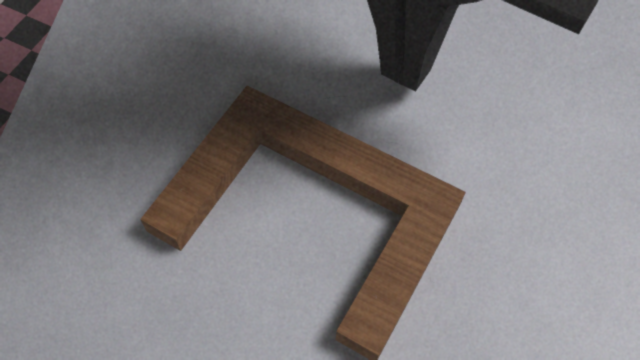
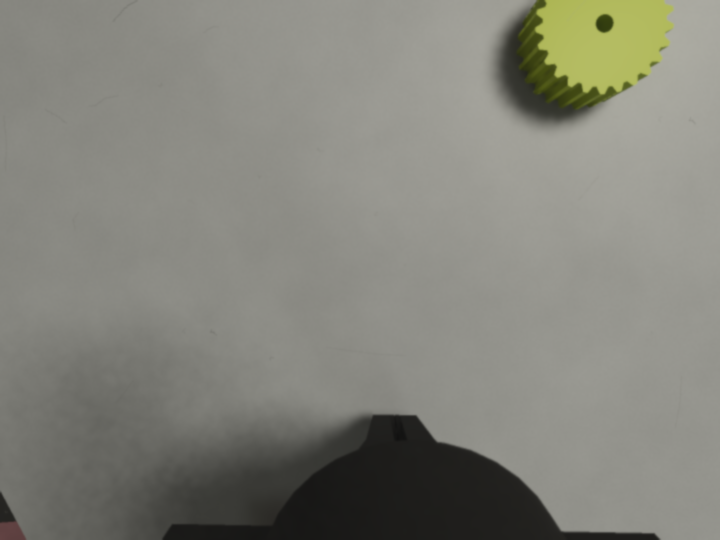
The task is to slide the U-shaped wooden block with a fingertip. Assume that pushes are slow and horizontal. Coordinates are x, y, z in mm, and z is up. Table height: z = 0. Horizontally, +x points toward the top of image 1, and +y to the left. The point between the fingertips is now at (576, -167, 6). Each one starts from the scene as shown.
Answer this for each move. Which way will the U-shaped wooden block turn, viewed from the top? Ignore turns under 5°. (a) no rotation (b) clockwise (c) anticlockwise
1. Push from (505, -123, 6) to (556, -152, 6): a
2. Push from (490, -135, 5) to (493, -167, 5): c
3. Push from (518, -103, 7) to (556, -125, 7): b
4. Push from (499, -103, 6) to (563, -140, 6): b
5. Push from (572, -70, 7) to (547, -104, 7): a
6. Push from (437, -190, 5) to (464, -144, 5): b
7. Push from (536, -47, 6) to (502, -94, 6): c
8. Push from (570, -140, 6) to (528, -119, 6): c
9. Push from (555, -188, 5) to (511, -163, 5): b
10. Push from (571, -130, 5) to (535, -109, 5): c
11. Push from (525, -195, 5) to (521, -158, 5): b
